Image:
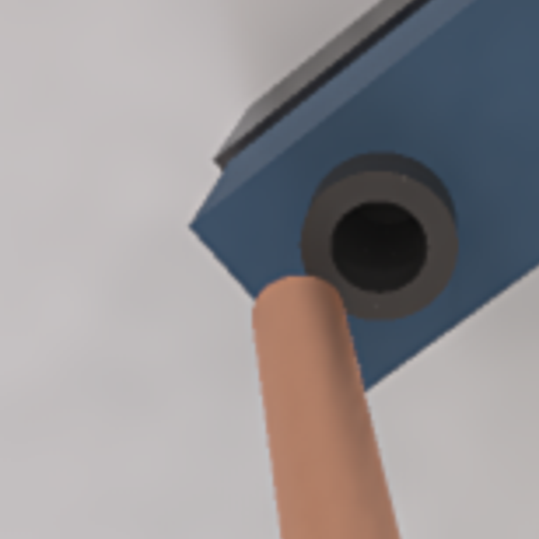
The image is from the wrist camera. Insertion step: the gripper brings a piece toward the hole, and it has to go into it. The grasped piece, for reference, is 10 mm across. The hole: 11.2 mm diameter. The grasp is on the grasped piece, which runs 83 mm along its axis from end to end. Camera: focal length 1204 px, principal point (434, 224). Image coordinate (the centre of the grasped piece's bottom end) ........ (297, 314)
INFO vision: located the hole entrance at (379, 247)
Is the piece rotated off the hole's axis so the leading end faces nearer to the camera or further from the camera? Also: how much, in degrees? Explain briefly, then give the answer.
Leading end at (297, 314)
30 mm back along its center line: (335, 511)
If it were straight, that would be at (259, 448)
The difference has a component of 55.8 px further from the camera
At about 10.3 px/mm, that's 55.8 / 10.3 = 5.4 mm
Its rear end leans asin(5.4 / 30) = 10° that way, so its leading end points nearer to the camera
So: 10 degrees nearer
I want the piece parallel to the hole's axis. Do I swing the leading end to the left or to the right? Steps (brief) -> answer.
Leading end at (297, 314)
30 mm back along its center line: (335, 511)
If it were straight, that would be at (259, 448)
The difference has a component of 87.1 px to the right
At about 11.67 px/mm, that's 87.1 / 11.67 = 7.5 mm
Its rear end leans asin(7.5 / 30) = 14° that way, so its leading end points to the left
So: Right
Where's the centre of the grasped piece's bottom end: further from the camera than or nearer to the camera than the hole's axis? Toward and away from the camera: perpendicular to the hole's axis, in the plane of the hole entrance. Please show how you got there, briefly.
Leading end at (297, 314), hole at (379, 247)
Gap along the axis ≈ 8.7 mm
Pushed straight in, it lands at (306, 285)
Its miss has a component of 52.1 px further from the camera
Scale that way ≈ 8.2 px/mm
Offset = 52.1 / 8.2 = 6.4 mm
So: Further
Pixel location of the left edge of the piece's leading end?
(251, 311)
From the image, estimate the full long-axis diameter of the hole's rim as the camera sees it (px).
98
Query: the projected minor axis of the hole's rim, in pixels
92
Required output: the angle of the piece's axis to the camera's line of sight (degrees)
36
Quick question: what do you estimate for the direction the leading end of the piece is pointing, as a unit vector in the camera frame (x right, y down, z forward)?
[-0.20, -0.51, 0.84]
